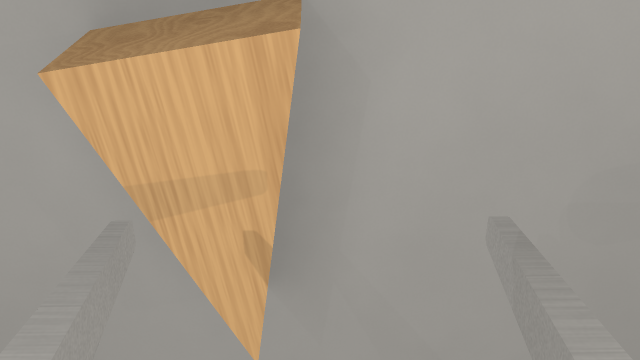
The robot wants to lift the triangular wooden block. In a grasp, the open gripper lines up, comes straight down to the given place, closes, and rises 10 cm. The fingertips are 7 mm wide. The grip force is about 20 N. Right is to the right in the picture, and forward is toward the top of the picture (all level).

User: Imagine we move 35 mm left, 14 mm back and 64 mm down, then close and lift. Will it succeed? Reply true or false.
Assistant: true

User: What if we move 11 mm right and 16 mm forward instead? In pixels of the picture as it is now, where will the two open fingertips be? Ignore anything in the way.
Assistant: [178, 165] and [550, 162]

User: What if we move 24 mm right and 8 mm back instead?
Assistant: [248, 262] and [589, 258]

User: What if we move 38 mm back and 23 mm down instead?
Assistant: [174, 302] and [448, 299]

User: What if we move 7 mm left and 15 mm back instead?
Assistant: [112, 288] and [448, 284]
